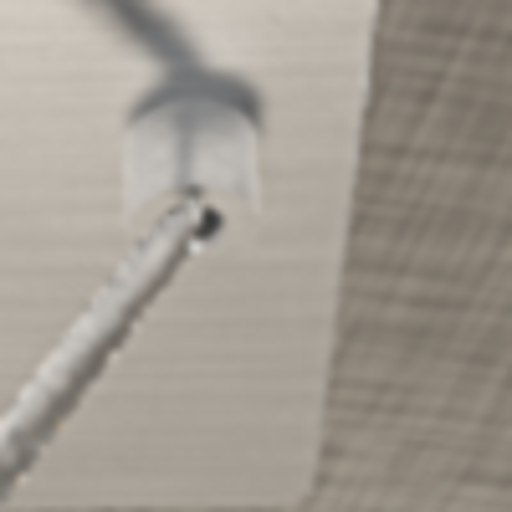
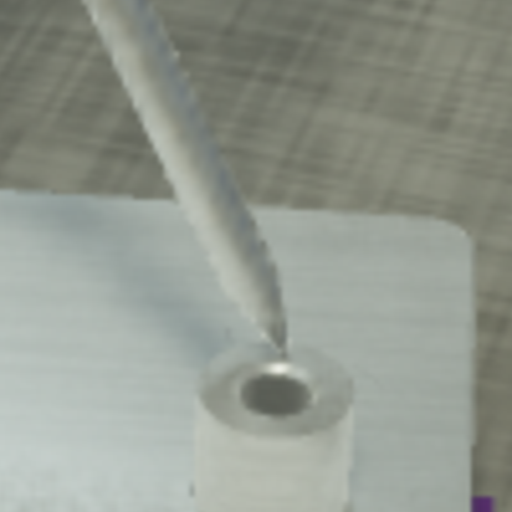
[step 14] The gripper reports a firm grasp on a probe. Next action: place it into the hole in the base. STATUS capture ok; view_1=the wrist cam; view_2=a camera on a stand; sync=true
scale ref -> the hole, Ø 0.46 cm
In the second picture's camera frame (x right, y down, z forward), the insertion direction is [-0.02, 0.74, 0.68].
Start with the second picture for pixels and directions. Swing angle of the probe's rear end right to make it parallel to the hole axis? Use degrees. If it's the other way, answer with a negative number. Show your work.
Leading end at (286, 353)
20 mm back along its center line: (157, 84)
If it were straight, that would be at (301, 91)
The difference has a component of 145.0 px left
At about 16.19 px/mm, that's 145.0 / 16.19 = 9.0 mm
Its rear end leans asin(9.0 / 20) = 27° that way, so its leading end points right
Answer: +27

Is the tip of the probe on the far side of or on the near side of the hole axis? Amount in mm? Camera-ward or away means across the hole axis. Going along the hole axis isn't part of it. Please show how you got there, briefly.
The second picture: leading end at (286, 353), hole at (275, 389)
The first picture: leading end at (200, 202), hole at (192, 228)
Let g be the gap along the axis, d the offset away from the second picture's camera, and s the offset to the right in the second picture
s ≈ 0.5 mm
In the second picture it looks 2.3 mm out along the axis: 0.79 g + 0.61 d = 2.3
In the first picture it looks -2.0 mm out along the axis: 0.77 g - 0.64 d + 0.02 s = -2.0
Solving: g = 0.3 mm, d = 3.4 mm
Answer: Far side, 3.4 mm

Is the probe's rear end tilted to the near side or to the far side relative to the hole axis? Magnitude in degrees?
Far side, 13°
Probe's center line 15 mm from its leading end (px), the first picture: (111, 318)
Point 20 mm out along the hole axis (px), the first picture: (198, 440)
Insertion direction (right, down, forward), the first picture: [0.06, -0.87, 0.48]
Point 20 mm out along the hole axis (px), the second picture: (290, 126)
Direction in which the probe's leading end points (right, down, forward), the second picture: [0.42, 0.80, 0.43]
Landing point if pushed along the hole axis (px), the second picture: (285, 357)
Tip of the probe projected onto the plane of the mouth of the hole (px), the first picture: (200, 199)
